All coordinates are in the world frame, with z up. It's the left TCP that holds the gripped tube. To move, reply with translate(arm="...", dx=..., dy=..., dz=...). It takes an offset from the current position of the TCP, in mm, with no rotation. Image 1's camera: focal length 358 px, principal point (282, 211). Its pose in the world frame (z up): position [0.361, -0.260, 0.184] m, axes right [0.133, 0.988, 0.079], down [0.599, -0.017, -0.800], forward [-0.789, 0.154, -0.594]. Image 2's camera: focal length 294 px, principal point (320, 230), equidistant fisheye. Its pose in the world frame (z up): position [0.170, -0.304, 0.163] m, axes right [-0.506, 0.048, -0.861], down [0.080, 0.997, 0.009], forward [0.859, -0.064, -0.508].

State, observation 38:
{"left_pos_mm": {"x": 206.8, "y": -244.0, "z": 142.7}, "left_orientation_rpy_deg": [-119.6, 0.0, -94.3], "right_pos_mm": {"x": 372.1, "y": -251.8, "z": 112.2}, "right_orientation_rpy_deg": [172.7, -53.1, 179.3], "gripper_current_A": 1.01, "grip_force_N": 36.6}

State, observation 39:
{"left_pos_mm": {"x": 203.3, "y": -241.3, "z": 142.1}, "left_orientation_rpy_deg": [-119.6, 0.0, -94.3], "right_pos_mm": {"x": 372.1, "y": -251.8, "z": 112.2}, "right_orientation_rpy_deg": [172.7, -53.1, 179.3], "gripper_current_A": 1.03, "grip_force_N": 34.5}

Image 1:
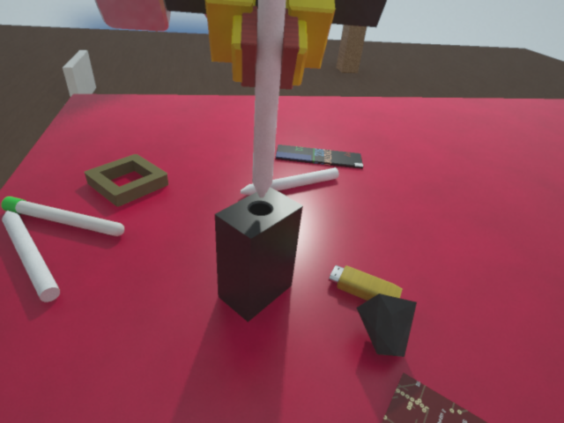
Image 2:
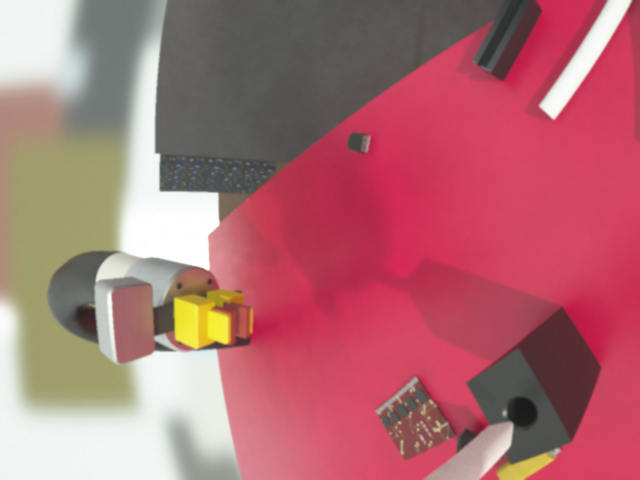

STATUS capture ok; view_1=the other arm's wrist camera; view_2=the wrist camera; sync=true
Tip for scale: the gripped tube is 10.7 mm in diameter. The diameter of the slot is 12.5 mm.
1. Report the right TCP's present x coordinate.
372.1 mm
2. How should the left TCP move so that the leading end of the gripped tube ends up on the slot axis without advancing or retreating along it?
translate(arm="left", dx=-0.4, dy=-0.2, dz=0.0)
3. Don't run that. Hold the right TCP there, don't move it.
translate(arm="right", dx=0.0, dy=0.0, dz=0.0)
